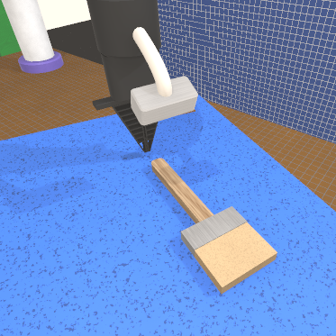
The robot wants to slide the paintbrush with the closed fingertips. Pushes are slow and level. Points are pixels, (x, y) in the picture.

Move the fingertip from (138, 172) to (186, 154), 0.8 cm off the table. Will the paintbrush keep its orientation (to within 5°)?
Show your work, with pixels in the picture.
In the picture, it goes mostly right.
The center of mass is at (207, 223).
The push's line passes above the center of mass.
Pushing right, above the center of mass, turns it clockwise.
Answer: No
